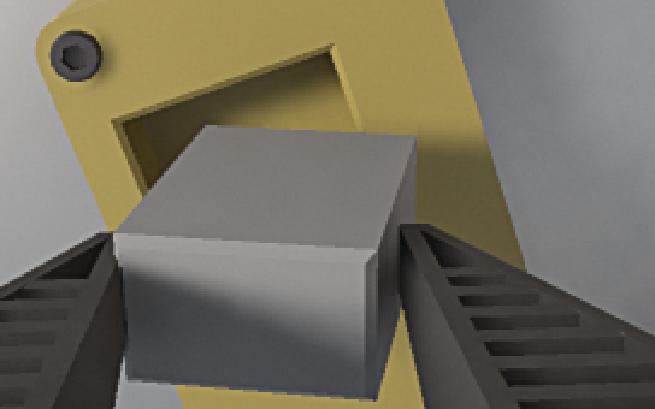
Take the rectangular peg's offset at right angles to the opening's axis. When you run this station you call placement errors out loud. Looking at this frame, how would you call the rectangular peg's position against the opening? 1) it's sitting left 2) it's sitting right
2
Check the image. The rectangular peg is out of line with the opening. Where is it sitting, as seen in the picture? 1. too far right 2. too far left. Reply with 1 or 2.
1
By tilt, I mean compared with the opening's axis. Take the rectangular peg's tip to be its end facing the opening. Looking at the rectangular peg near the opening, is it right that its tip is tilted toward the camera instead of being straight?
Yes
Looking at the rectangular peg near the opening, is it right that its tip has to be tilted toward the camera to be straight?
No
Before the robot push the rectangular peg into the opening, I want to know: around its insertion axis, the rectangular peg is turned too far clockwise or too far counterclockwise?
Too far clockwise
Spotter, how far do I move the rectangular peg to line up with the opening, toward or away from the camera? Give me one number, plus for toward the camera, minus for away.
+1.8 mm
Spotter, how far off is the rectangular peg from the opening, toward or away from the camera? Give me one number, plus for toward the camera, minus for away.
-1.8 mm
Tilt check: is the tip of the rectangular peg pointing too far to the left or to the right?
right
